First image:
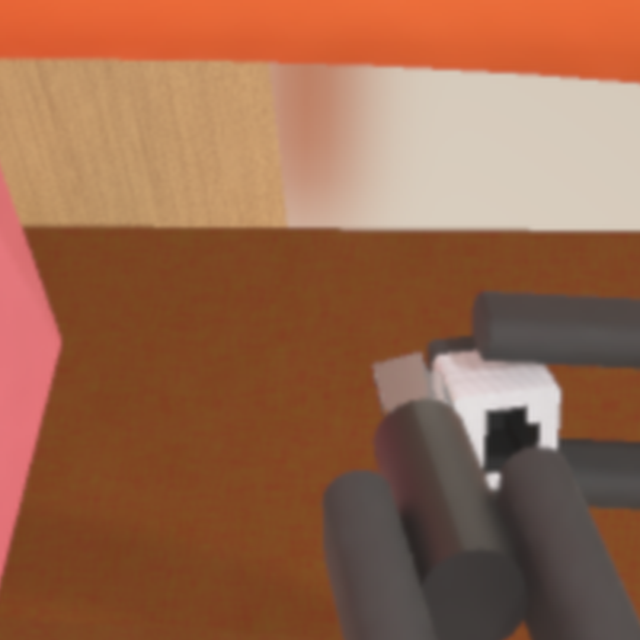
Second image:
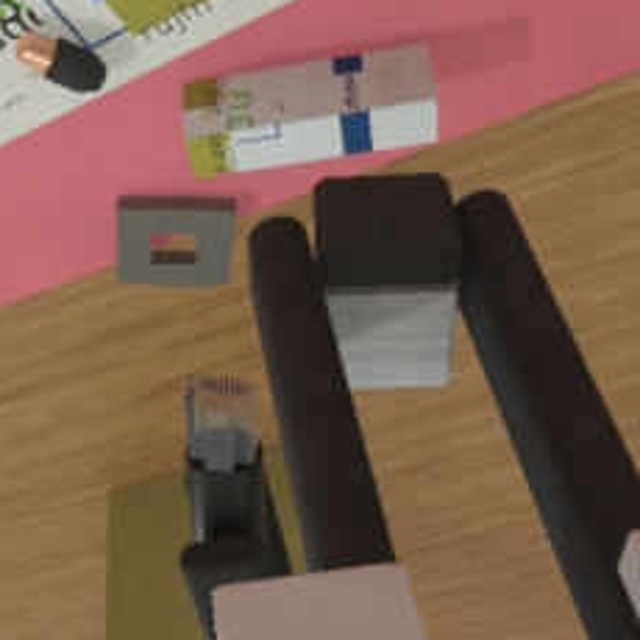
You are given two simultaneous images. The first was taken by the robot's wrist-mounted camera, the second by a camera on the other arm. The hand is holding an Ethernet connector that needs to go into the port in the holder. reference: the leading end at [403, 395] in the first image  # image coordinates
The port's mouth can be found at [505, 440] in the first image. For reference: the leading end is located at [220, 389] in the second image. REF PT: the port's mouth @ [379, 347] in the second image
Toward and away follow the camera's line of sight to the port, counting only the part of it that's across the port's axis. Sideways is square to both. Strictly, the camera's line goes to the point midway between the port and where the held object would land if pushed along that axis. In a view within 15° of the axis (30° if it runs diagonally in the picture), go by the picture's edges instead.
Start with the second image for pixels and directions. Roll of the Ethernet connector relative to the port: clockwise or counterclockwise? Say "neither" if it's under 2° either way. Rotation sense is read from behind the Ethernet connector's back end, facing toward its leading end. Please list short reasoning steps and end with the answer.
Across its leading end, its midline runs from [187, 386] to [253, 392]
Matched to the port, that would run from [187, 390] to [254, 389]
So it's rolled about 9° counterclockwise
Final answer: counterclockwise
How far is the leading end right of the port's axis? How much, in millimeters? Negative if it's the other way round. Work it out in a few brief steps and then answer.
Leading end at [220, 389], port at [379, 347]
Gap along the axis ≈ 26.6 mm
Pushed straight in, it lands at [211, 264]
Its miss has a component of 166.3 px left
Scale that way ≈ 6.71 px/mm
Offset = 166.3 / 6.71 = 24.8 mm
Final answer: -24.8
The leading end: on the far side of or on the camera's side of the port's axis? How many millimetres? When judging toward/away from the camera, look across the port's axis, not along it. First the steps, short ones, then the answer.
The second image: leading end at [220, 389], port at [379, 347]
The first image: leading end at [403, 395], port at [505, 440]
Let g be the gap along the axis, d the offset away from the second image's camera, and s the offset to the right in the second image
s ≈ -24.8 mm
In the second image it looks 8.4 mm out along the axis: 0.77 g - 0.64 d - 0.06 s = 8.4
In the first image it looks -9.3 mm across the axis (right is positive): -0.91 d - 0.41 s = -9.3
Solving: g = 26.8 mm, d = 21.4 mm
Final answer: far side, 21.4 mm
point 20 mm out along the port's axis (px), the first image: [537, 503]
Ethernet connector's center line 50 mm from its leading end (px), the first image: [473, 601]
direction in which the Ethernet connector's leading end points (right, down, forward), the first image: [-0.04, -0.59, 0.81]
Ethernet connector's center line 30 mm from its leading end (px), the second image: [227, 503]
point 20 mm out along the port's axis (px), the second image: [375, 447]
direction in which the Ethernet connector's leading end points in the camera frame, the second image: [-0.06, -0.74, -0.67]
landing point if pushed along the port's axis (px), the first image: [371, 317]
